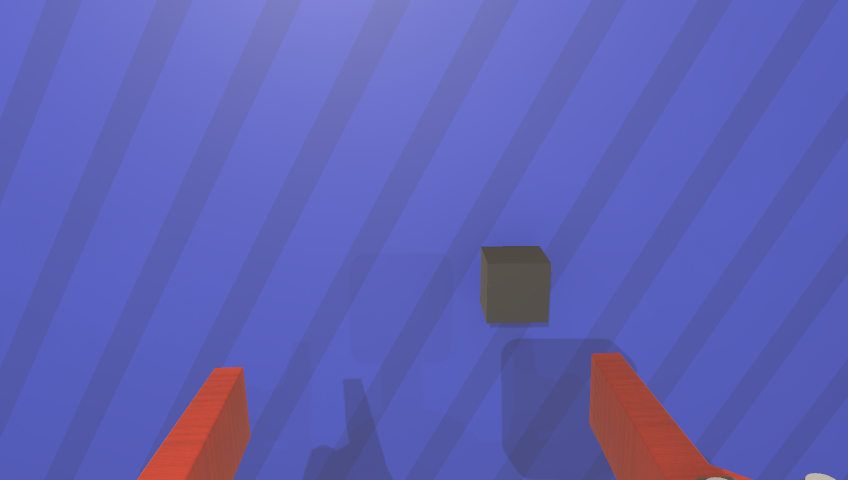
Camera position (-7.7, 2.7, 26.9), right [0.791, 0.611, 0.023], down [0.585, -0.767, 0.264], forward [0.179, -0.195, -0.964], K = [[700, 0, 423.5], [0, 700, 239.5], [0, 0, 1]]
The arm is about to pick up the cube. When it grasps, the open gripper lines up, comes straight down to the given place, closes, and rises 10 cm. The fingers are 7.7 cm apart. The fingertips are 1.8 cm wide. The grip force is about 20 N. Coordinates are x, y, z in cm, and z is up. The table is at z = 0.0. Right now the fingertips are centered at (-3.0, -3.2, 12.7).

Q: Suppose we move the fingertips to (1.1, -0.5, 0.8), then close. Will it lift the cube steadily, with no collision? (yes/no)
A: yes

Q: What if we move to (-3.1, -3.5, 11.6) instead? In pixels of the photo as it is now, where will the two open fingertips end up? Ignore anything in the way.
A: (246, 386) and (567, 374)

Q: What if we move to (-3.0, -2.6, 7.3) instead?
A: (297, 301) and (556, 291)
